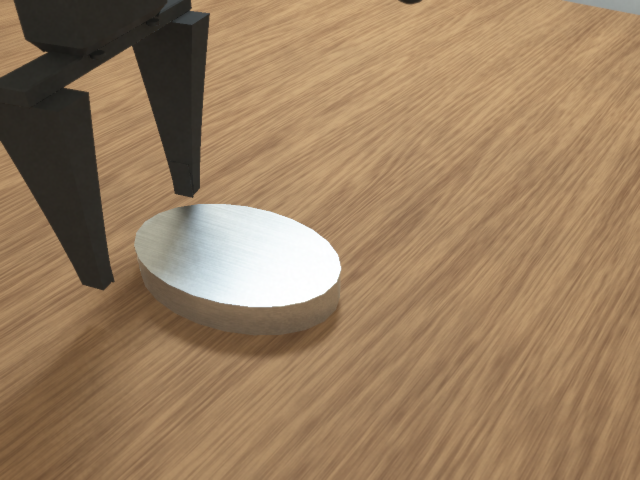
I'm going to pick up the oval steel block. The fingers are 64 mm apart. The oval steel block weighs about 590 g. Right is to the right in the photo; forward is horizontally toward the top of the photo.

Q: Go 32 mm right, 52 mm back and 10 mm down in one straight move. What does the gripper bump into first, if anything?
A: The oval steel block
